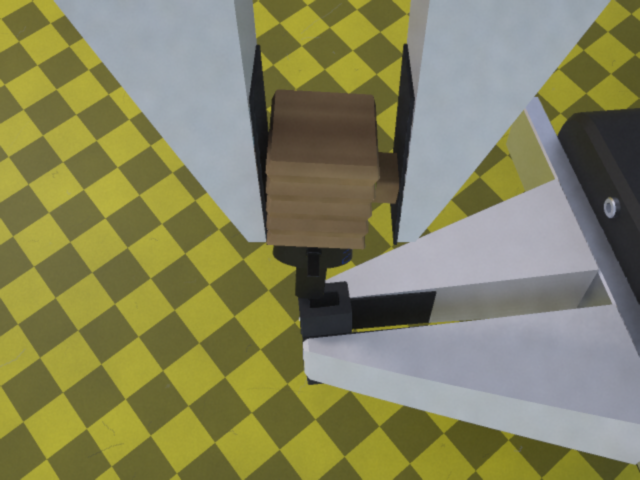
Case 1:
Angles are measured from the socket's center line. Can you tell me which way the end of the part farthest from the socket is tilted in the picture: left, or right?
Right
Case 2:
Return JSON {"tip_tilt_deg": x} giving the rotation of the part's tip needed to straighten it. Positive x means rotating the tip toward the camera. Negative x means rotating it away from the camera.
{"tip_tilt_deg": 3}
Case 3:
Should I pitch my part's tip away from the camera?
No.
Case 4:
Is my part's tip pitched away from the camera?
Yes.
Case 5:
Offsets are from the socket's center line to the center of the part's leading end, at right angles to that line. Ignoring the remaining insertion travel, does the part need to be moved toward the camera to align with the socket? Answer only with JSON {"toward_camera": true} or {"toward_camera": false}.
{"toward_camera": true}
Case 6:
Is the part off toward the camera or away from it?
away
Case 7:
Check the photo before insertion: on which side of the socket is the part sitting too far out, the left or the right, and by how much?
The left, 3.2 mm
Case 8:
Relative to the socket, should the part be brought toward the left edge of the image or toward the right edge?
It should be brought toward the right edge.
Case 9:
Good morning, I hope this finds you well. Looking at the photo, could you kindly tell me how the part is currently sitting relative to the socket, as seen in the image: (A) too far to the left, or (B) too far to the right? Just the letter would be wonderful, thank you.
A
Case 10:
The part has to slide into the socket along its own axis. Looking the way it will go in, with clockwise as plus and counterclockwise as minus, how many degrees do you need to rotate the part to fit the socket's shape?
-7°
